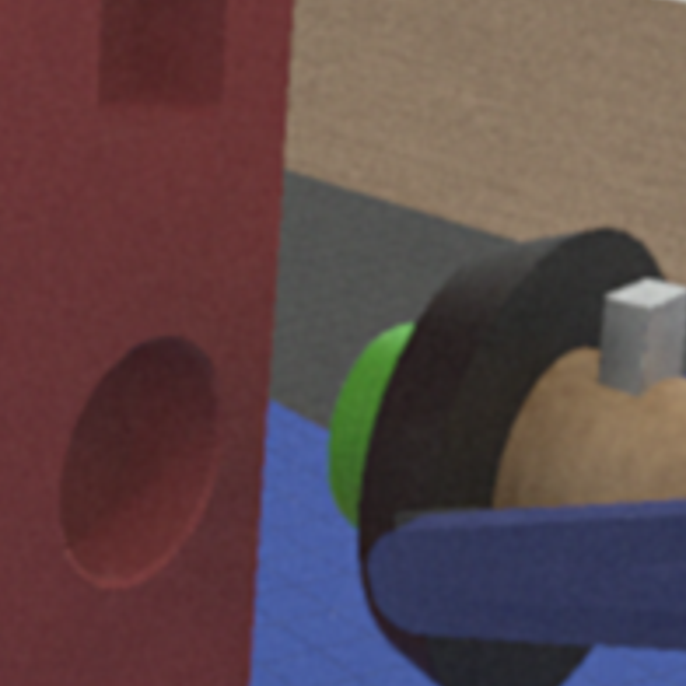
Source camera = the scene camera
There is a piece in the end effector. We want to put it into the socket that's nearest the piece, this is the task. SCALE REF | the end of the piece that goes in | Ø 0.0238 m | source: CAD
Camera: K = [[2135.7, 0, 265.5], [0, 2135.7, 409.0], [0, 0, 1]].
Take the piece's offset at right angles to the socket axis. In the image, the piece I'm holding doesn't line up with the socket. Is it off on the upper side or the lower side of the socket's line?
upper

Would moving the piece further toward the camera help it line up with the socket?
Yes
